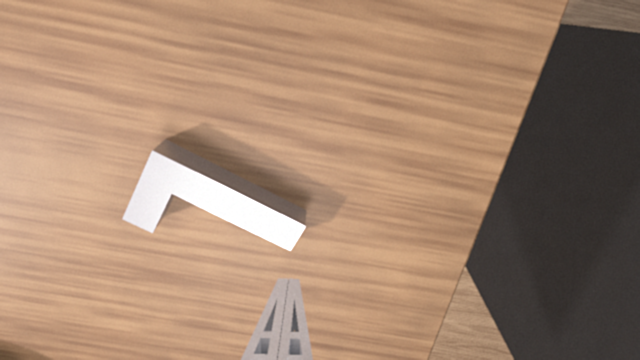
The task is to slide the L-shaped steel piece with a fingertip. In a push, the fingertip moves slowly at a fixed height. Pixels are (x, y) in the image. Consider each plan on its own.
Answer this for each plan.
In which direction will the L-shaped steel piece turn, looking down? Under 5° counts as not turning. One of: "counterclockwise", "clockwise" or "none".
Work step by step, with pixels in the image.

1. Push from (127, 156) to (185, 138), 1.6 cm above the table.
Center of mass: (210, 195)
Looking along the push, its line passes 4.1 cm left of the center of mass.
Pushing on the left turns it clockwise.
Answer: clockwise

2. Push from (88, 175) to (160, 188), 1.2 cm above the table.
Center of mass: (210, 195)
The line of the push goes through the center of mass.
That leaves almost no lever to turn it.
Answer: none

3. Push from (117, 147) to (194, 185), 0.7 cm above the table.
Center of mass: (210, 195)
Looking along the push, its line passes 0.1 cm right of the center of mass.
That leaves almost no lever to turn it.
Answer: none

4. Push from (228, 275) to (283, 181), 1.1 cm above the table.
Center of mass: (210, 195)
Looking along the push, its line passes 3.6 cm right of the center of mass.
Pushing on the right turns it counterclockwise.
Answer: counterclockwise

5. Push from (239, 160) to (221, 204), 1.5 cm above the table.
Center of mass: (210, 195)
Looking along the push, its line passes 0.9 cm left of the center of mass.
Pushing on the left turns it clockwise.
Answer: clockwise
